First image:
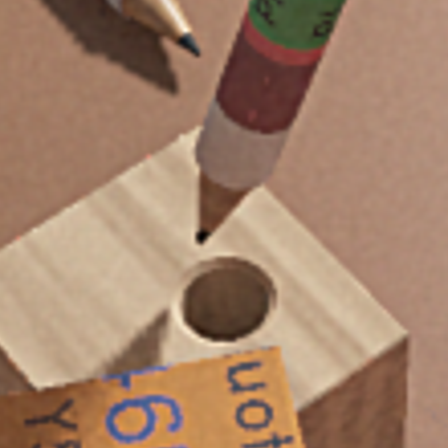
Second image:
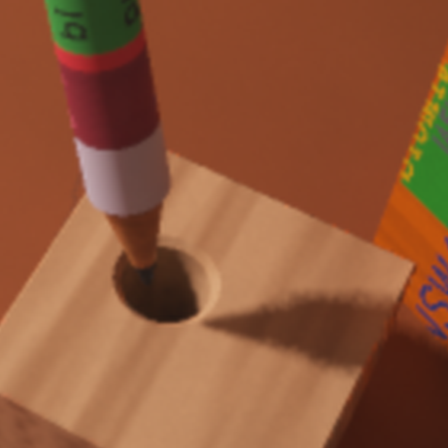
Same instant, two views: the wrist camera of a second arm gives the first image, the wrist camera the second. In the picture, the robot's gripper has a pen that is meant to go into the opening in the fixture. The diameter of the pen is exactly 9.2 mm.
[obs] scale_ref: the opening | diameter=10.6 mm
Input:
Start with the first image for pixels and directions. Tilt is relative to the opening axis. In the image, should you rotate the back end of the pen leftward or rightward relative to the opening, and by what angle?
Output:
Leftward, 19°
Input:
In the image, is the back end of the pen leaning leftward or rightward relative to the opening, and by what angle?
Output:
Rightward, 19°
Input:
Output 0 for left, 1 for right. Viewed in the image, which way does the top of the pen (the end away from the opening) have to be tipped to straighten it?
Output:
0
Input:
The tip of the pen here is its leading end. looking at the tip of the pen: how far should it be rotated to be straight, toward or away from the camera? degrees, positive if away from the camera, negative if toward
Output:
+4°
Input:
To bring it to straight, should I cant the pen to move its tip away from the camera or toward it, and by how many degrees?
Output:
Tip away from the camera, 4°
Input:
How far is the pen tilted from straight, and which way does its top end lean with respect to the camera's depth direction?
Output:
4 degrees, top end away from the camera
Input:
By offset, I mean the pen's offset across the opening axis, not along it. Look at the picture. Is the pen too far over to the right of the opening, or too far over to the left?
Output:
left
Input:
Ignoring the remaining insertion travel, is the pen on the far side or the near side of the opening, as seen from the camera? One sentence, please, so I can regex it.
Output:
It is on the far side.
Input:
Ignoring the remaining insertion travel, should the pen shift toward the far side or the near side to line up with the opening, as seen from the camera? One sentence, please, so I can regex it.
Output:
It should shift toward the near side.
